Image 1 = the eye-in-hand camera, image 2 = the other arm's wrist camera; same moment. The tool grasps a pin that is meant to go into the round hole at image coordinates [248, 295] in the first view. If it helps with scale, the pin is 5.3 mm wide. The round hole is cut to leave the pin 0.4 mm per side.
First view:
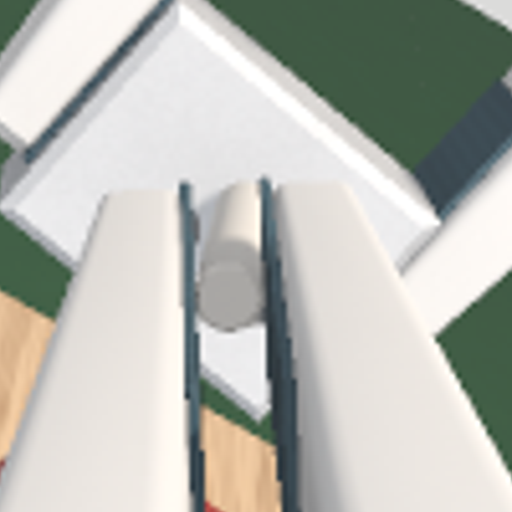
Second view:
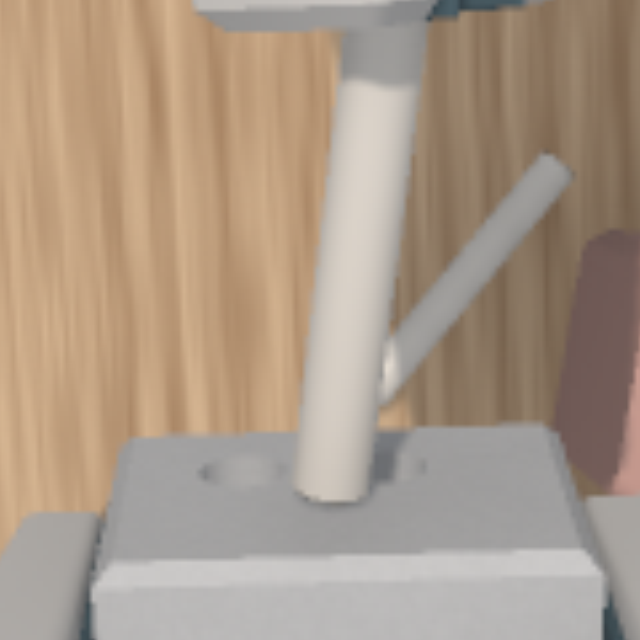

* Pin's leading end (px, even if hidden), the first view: (244, 209)
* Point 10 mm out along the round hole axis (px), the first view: (256, 330)
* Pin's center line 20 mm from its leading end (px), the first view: (236, 249)
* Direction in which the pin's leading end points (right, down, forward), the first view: [0.09, -0.13, 0.99]
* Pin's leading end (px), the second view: (329, 492)
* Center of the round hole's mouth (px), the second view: (242, 471)
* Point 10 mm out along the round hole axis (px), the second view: (237, 337)
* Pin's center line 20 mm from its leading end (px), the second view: (363, 210)
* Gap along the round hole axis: 0.6 mm
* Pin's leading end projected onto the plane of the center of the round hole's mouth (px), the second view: (329, 501)
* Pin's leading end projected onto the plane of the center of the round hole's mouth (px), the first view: (243, 207)
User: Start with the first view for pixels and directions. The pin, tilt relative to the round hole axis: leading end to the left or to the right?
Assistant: Right
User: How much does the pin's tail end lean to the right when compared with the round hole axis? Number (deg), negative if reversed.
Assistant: -4
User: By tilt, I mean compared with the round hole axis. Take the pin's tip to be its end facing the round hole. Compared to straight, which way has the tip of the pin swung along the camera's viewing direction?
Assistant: Away from the camera
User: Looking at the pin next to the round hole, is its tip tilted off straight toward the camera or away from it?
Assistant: Its tip is tilted off away from the camera.
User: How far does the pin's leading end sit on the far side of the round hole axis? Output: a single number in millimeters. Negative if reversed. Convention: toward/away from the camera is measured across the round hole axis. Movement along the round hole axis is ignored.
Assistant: -8.5
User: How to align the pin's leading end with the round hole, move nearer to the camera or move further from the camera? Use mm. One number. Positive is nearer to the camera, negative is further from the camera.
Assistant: -8.5
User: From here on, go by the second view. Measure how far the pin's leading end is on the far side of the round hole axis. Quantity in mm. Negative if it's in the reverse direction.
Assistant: -6.3
